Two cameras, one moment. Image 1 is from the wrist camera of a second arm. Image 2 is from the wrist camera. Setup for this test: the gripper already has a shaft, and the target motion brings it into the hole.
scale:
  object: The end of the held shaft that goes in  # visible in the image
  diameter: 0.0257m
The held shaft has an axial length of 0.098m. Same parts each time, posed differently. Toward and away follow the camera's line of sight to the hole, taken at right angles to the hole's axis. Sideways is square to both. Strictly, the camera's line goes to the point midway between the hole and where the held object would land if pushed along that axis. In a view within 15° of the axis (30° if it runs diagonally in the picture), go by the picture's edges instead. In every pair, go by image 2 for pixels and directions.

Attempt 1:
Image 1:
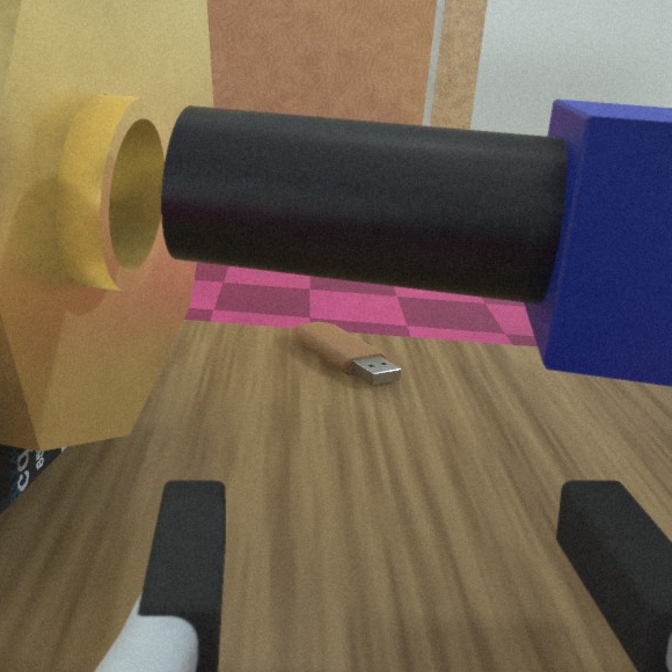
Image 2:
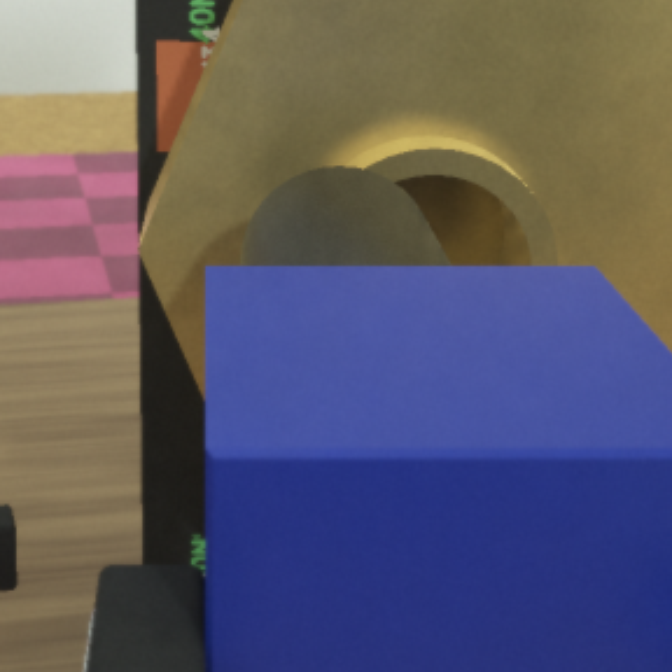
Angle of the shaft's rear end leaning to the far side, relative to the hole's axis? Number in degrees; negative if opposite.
0
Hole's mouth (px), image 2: (430, 272)
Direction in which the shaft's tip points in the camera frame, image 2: [0.00, -0.26, 0.97]

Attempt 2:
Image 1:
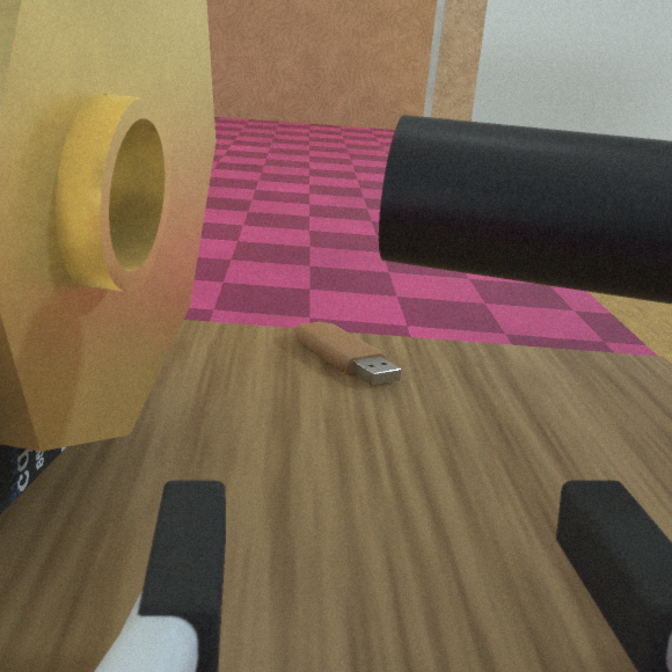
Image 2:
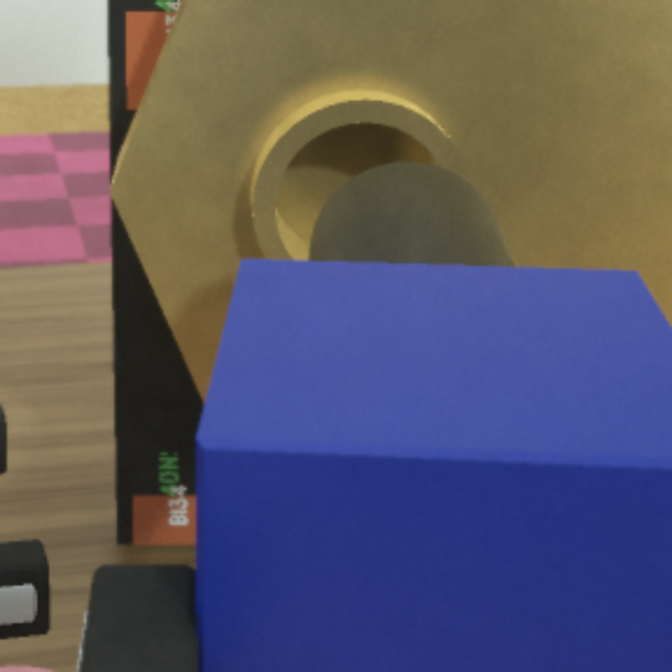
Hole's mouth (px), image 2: (362, 207)
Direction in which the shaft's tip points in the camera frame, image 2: [0.10, -0.27, 0.96]

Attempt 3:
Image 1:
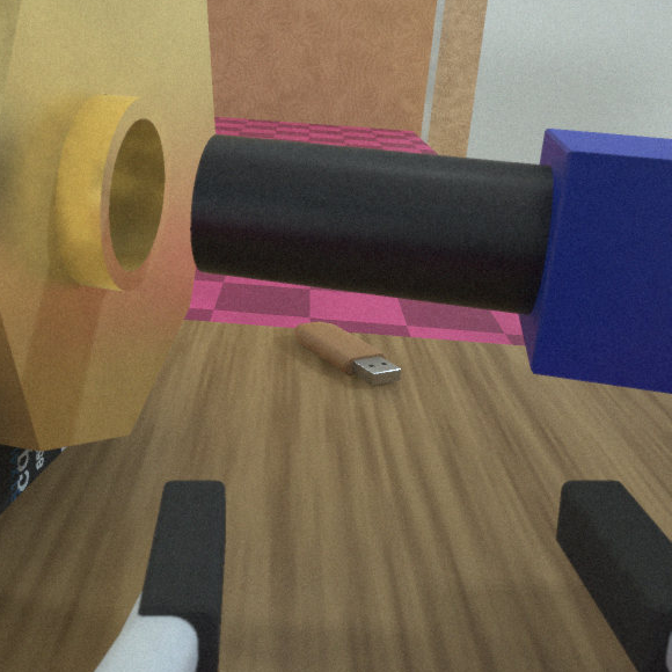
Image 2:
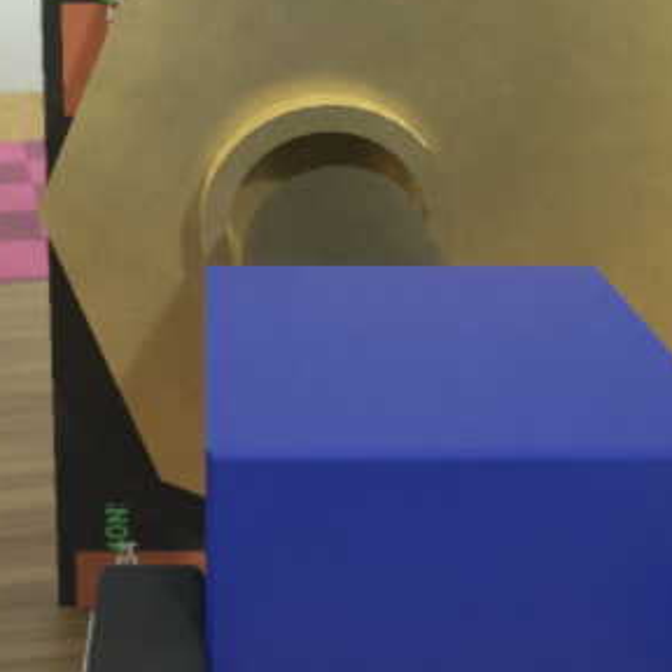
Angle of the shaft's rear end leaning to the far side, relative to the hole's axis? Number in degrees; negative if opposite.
0
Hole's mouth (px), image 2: (328, 230)
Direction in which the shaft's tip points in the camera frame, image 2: [0.00, -0.26, 0.97]

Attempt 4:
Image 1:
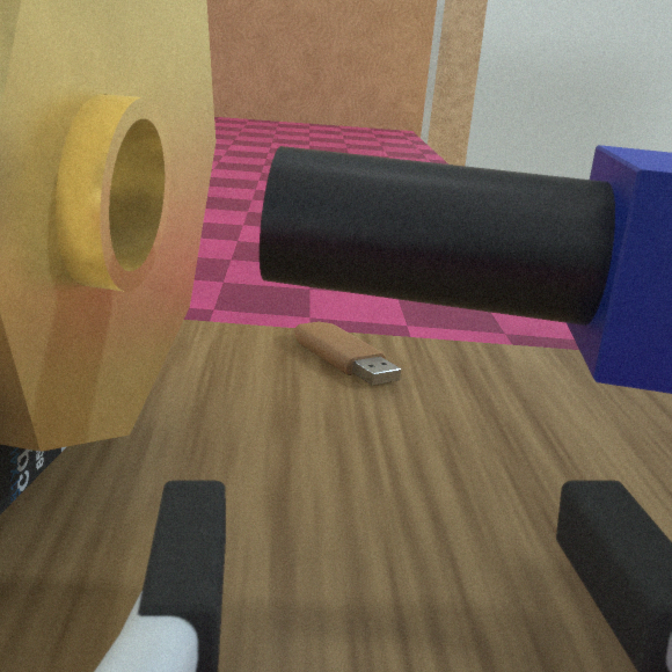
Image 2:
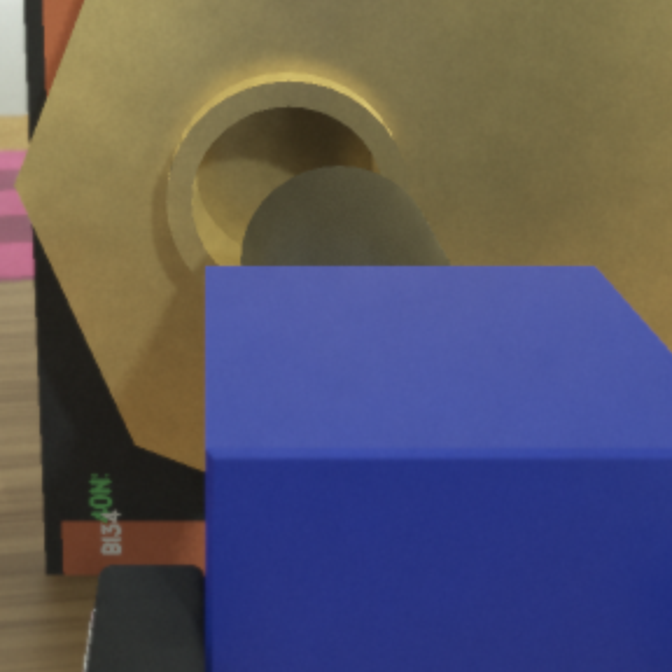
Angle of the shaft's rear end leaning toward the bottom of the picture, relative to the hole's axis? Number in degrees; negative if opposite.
1
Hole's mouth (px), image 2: (287, 201)
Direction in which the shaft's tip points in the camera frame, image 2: [0.00, -0.26, 0.97]

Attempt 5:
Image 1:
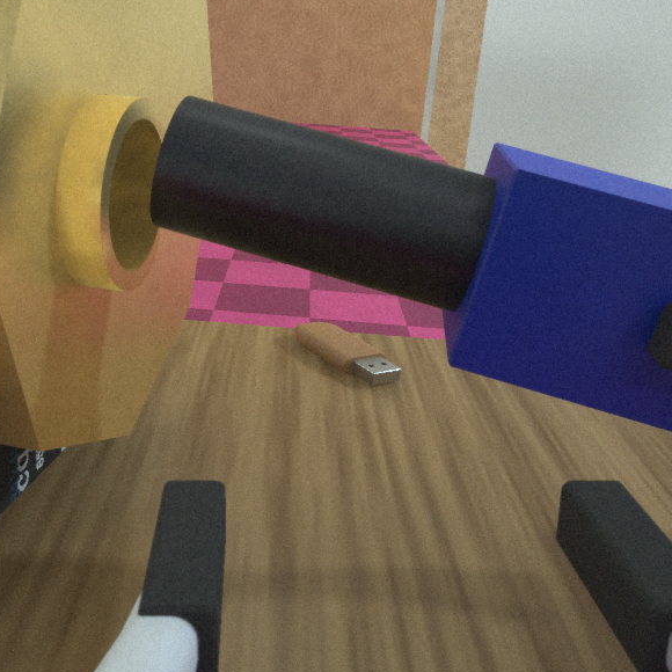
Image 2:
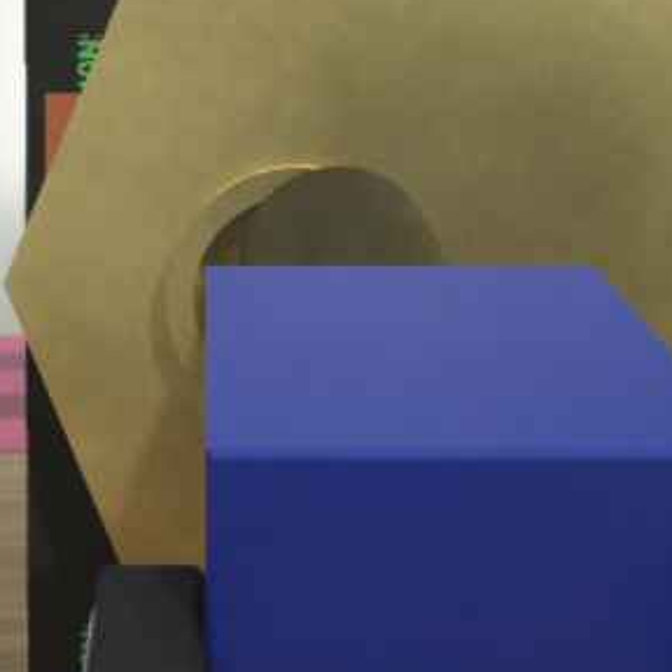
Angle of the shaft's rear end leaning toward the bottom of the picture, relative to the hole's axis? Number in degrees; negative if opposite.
10
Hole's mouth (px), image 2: (298, 300)
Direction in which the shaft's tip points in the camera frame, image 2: [0.00, -0.26, 0.97]
